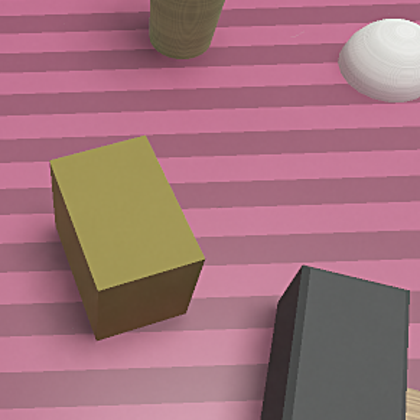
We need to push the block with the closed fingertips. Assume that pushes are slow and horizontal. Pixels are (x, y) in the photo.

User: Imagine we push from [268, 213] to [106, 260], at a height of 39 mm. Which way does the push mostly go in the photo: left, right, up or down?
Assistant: left

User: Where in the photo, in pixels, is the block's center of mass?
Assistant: [120, 240]

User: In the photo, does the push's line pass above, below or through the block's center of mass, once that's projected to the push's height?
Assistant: Below it

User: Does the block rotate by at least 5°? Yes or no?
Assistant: Yes
